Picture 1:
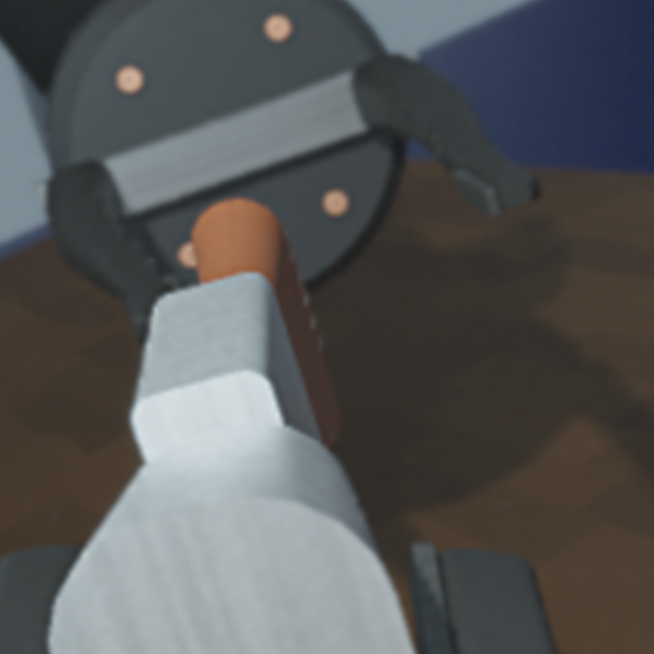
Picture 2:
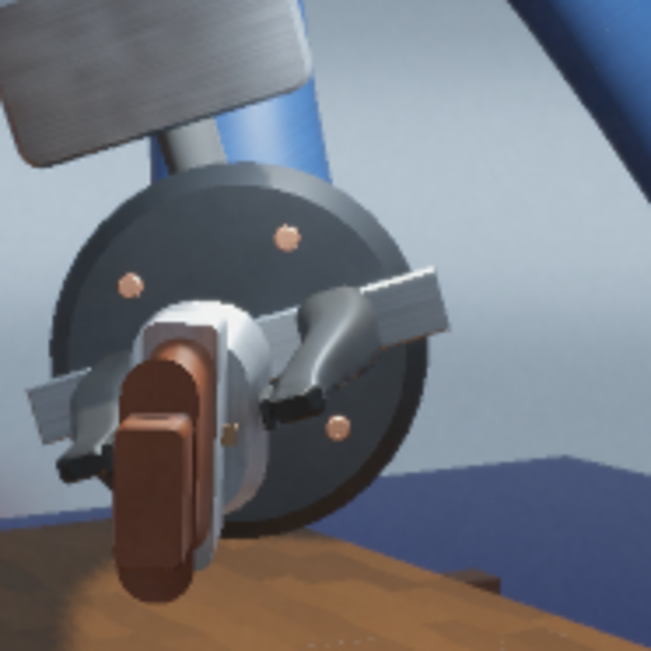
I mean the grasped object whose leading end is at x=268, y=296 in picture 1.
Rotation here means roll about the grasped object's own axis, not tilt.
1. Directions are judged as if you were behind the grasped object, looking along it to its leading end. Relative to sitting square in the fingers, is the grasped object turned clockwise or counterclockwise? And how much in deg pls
17 deg counterclockwise
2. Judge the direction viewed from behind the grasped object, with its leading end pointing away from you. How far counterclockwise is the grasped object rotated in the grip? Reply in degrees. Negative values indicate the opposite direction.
17
